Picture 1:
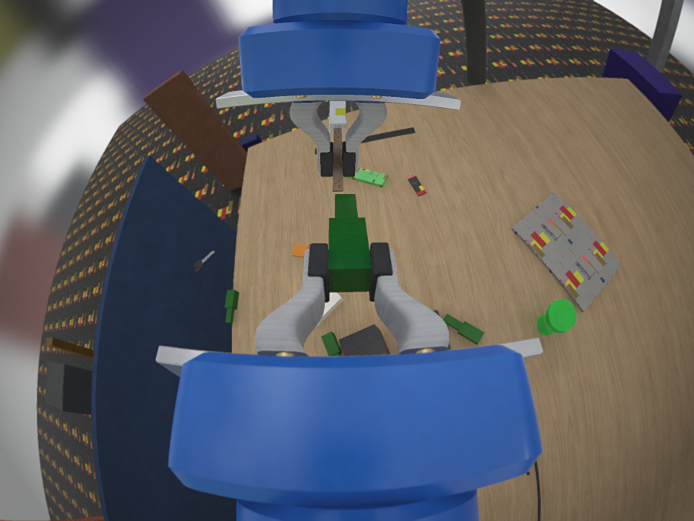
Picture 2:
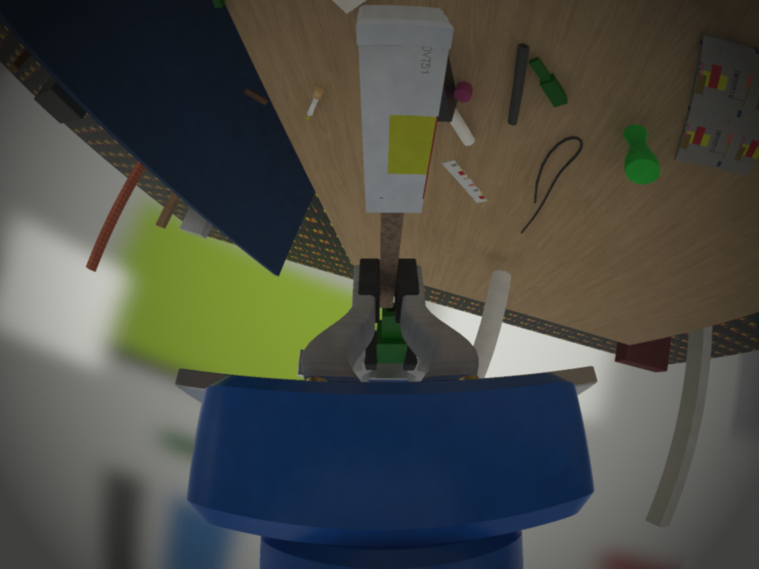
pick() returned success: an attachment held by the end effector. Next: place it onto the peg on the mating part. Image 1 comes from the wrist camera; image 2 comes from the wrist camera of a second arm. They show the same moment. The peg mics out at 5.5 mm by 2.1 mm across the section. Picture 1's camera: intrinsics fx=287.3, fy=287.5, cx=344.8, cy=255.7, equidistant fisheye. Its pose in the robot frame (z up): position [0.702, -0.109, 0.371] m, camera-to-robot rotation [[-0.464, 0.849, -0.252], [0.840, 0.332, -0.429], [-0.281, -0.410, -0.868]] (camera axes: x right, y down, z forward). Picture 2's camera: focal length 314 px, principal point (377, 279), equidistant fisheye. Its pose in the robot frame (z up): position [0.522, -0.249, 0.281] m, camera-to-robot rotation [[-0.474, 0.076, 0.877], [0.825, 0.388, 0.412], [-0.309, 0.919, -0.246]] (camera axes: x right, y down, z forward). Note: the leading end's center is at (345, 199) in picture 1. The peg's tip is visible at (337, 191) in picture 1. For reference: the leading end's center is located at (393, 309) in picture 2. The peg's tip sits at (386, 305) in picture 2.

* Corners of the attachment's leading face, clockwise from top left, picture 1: (334, 193), (355, 193), (355, 204), (334, 205)
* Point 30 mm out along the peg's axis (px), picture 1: (338, 234)
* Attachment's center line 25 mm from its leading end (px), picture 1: (346, 230)
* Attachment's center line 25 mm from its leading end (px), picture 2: (392, 332)
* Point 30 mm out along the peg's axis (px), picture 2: (384, 326)
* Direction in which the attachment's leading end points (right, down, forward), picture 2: [-0.01, -0.56, -0.83]
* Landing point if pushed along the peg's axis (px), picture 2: (394, 304)
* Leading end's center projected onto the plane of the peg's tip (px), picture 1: (344, 191)
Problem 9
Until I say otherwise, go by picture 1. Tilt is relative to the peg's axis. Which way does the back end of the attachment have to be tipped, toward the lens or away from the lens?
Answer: Away from the lens
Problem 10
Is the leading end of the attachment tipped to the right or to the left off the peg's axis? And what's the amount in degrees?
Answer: Left, 1°
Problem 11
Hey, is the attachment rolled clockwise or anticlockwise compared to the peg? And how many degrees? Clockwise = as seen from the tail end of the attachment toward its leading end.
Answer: Anticlockwise, 1°
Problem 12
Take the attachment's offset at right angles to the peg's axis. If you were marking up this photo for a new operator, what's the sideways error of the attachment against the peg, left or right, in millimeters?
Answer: Right, 3.6 mm
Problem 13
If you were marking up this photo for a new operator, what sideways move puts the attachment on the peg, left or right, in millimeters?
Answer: Left, 3.6 mm
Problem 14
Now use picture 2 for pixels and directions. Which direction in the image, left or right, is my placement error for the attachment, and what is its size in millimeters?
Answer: Right, 3.6 mm
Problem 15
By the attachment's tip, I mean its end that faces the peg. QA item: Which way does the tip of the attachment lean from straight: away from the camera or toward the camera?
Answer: The tip leans 8° away from the camera.
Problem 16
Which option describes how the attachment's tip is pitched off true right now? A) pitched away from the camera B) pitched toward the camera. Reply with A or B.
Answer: A
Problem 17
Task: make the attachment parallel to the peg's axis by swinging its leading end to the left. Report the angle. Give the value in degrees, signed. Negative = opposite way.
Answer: -1
